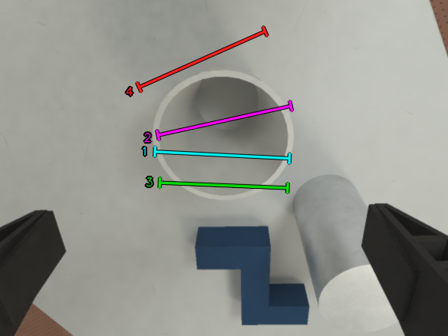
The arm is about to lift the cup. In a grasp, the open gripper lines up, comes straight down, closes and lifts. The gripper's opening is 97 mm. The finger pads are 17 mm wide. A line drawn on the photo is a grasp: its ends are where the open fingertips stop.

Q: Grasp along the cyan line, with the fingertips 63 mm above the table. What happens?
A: It's held firmly, and lifts cleanly.
